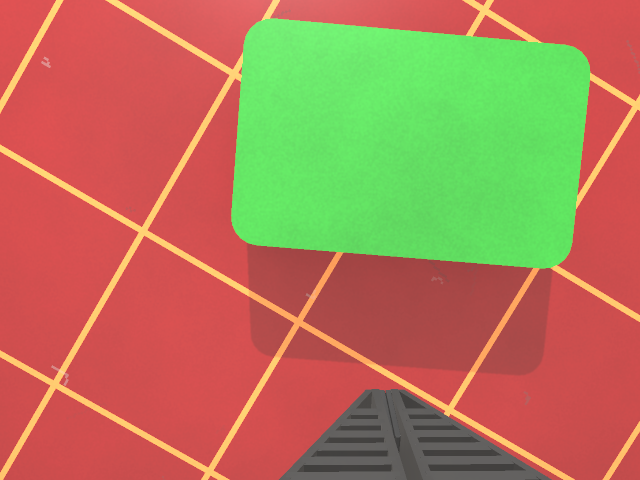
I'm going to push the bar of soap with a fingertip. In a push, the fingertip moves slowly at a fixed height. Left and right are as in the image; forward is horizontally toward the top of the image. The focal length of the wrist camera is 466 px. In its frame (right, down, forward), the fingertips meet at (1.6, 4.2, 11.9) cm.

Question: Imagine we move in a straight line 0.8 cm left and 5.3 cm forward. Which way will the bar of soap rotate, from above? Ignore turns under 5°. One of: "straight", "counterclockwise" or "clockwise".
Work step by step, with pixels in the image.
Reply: The push goes from (383, 405) to (351, 198).
In the image, it goes mostly up.
The center of mass is at (400, 152). Projected to the push's height, it's at (406, 148).
The push's line passes left of the center of mass.
Pushing up, left of the center of mass, turns it clockwise.
Answer: clockwise

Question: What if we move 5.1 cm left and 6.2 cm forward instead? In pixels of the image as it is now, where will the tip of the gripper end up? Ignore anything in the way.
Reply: (179, 159)

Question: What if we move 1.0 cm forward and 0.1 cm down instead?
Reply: (383, 366)

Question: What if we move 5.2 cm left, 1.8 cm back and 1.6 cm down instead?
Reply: (195, 443)
